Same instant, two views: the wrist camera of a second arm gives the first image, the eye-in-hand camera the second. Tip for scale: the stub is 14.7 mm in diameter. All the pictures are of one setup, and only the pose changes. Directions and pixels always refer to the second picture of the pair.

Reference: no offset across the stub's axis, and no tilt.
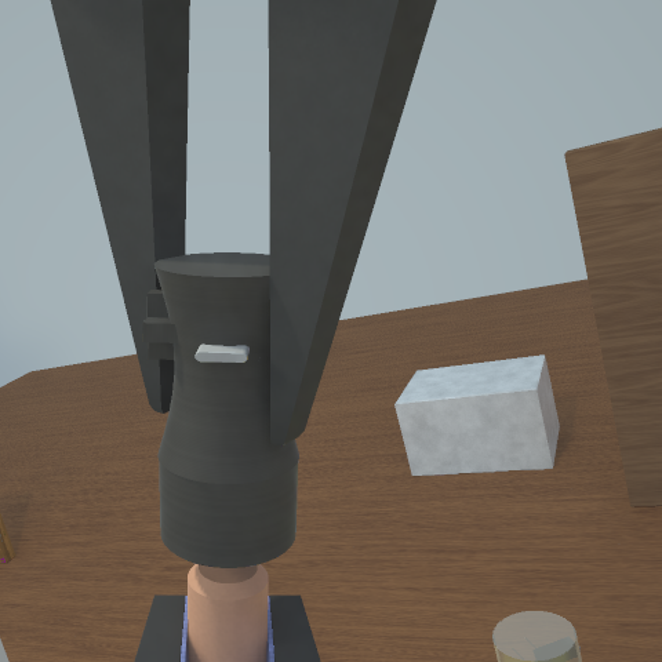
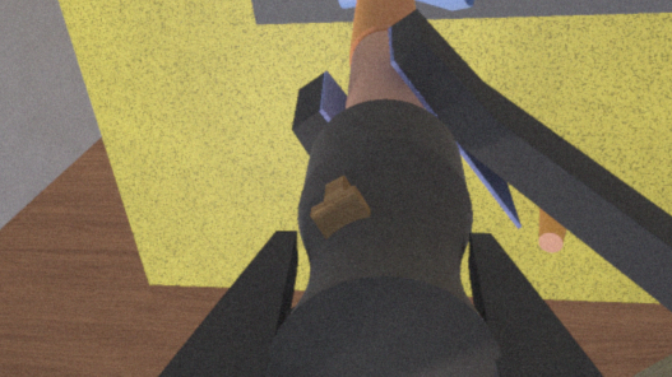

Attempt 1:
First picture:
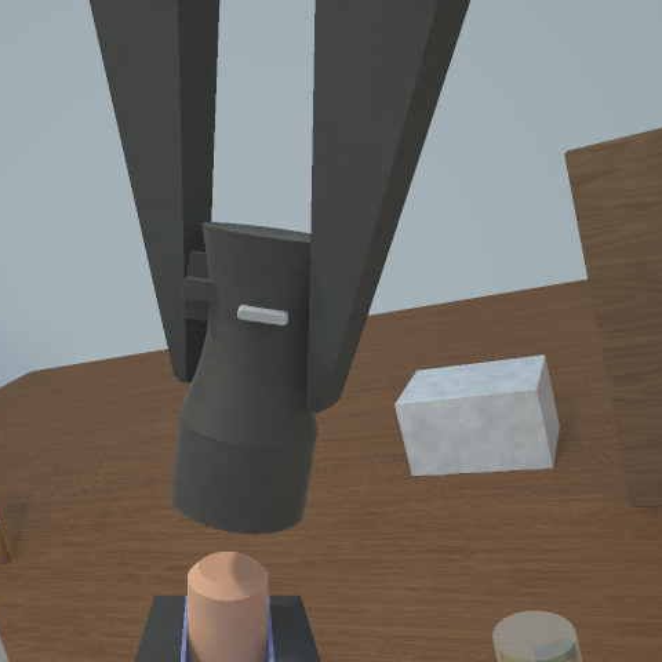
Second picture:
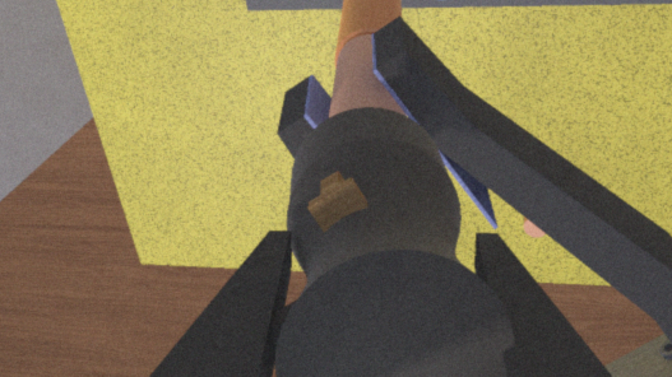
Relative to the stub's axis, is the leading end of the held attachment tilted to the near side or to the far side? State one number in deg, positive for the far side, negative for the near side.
6.3
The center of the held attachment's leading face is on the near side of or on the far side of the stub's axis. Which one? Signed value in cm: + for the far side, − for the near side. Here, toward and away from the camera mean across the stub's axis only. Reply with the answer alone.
-0.21
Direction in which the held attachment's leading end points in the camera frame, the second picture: [-0.06, -0.19, 0.98]
